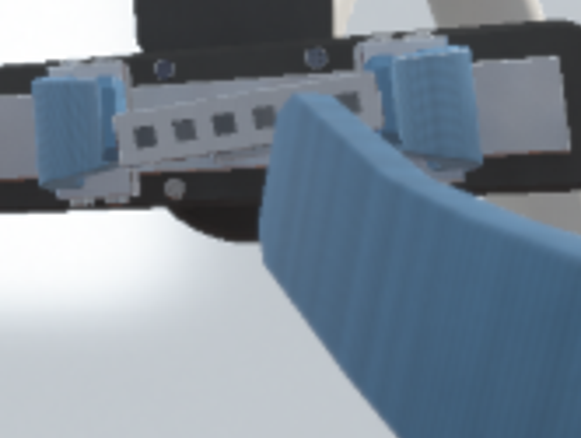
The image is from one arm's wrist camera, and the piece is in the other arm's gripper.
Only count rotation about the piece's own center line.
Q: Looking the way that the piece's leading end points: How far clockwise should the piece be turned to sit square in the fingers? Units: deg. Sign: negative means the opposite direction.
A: -6
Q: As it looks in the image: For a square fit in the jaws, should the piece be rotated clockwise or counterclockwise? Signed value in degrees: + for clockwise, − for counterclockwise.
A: +6
